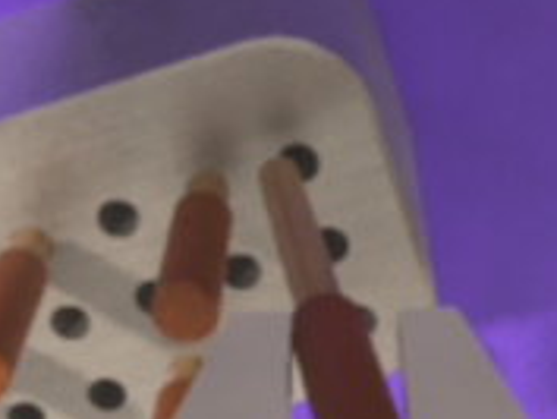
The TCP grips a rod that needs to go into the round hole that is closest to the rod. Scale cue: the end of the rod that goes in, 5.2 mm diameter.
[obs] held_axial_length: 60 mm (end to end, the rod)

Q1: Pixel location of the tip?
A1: (278, 176)
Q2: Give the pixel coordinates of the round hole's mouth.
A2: (298, 164)
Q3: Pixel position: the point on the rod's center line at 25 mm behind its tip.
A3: (309, 272)
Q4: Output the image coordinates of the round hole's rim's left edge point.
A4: (275, 162)
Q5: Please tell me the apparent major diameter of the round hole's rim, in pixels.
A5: 44
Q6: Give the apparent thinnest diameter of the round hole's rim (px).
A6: 40
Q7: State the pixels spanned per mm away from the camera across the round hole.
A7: 7.2
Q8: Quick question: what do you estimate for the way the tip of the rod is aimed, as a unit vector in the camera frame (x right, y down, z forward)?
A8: [-0.20, -0.51, 0.84]
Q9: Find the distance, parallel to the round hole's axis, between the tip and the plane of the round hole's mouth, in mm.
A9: 8 mm
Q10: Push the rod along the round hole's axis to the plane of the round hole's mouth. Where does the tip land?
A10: (280, 151)
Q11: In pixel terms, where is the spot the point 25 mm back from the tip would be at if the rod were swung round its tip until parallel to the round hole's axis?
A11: (271, 271)
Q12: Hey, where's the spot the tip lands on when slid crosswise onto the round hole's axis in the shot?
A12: (296, 189)
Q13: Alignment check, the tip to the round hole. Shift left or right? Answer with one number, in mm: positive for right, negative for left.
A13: 2
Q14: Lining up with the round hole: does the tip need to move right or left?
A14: Right
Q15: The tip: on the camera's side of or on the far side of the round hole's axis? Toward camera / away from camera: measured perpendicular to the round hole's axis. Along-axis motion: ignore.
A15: Camera's side
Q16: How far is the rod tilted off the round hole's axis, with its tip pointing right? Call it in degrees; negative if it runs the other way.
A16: -9
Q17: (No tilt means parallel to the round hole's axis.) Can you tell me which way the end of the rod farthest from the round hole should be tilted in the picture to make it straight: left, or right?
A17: Left
